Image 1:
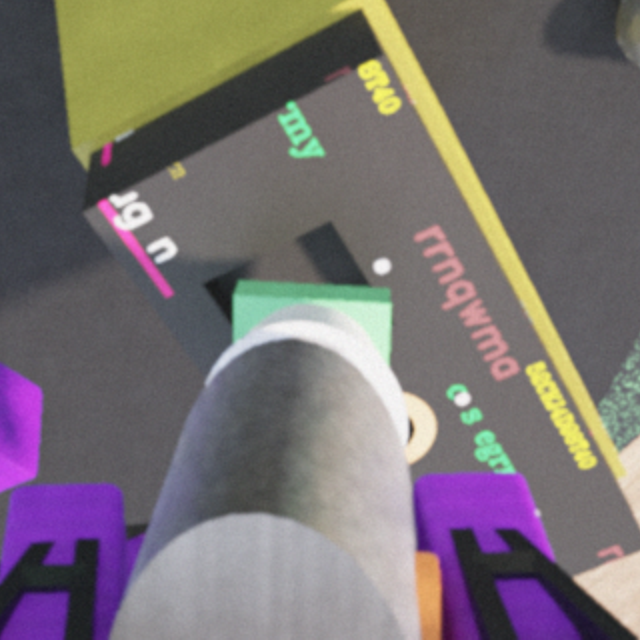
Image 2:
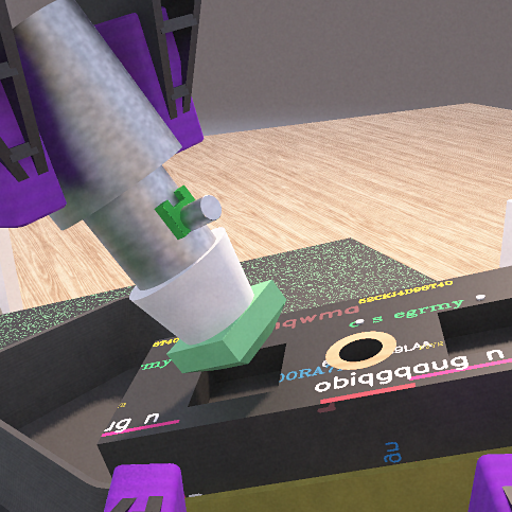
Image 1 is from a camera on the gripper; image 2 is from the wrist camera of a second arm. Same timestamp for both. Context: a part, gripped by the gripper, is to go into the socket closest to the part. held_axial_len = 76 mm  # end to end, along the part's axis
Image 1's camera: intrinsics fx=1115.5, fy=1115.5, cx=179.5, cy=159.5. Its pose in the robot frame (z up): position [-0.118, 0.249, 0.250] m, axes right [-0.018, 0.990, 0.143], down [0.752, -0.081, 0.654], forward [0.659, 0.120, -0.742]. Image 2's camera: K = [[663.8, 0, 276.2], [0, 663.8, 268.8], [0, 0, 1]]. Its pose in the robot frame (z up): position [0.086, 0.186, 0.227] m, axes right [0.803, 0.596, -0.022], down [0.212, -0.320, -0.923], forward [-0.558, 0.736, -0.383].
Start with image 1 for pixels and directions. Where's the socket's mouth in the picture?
[299, 304]

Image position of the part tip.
[313, 342]

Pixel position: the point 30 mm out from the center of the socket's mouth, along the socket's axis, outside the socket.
[326, 454]

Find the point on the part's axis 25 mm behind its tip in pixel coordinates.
[302, 424]

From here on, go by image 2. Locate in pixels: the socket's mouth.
[239, 373]

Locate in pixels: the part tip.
[245, 350]

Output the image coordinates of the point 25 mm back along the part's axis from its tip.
[177, 263]

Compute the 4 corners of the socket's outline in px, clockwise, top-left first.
[206, 359], [286, 343], [277, 390], [187, 407]

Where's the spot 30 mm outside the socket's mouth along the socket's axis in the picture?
[197, 253]

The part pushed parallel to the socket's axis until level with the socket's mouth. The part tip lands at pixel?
[252, 371]

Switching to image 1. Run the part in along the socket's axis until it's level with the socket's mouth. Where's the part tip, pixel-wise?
[309, 319]

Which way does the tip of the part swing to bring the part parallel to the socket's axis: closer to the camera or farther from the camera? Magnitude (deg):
17° closer

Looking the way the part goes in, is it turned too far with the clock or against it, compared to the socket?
With it

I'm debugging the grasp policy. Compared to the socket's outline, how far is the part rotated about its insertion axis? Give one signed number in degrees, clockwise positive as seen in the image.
29°

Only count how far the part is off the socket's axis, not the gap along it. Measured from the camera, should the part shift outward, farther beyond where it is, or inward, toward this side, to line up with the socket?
Inward

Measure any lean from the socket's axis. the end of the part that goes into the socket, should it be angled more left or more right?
left

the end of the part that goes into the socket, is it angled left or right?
right

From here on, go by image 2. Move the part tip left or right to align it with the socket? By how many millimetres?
2.9 mm left

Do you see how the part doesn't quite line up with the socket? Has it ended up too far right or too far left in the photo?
It's ended up too far right.

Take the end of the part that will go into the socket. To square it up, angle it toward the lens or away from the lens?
Away from the lens

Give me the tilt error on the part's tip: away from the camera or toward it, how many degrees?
Toward the camera, 4°
